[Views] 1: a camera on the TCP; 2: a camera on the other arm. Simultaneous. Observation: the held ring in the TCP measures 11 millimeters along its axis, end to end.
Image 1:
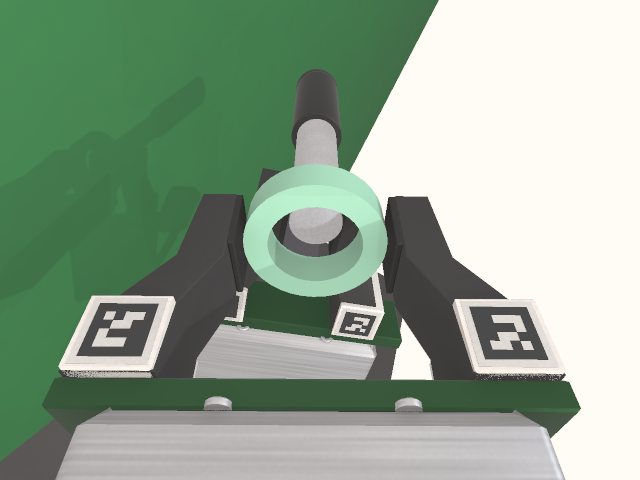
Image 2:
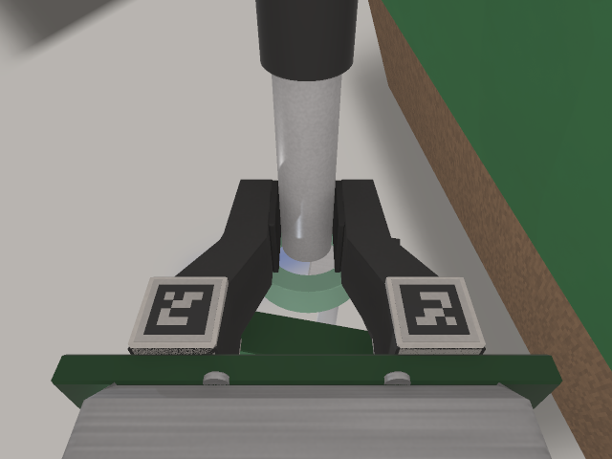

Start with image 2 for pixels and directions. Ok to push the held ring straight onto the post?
Yes. It's lined up and straight, so push it straight on.
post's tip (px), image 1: (315, 223)
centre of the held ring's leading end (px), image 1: (315, 223)
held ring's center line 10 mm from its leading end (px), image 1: (315, 244)
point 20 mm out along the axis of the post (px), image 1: (315, 266)
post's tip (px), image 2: (306, 243)
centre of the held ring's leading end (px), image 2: (308, 244)
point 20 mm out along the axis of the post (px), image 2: (306, 280)
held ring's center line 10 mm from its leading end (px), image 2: (308, 263)
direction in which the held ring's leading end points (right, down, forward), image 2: [0.00, -0.72, -0.70]
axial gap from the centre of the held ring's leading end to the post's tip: 2.6 mm
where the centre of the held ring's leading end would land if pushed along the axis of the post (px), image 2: (308, 239)
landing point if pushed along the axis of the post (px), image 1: (315, 218)
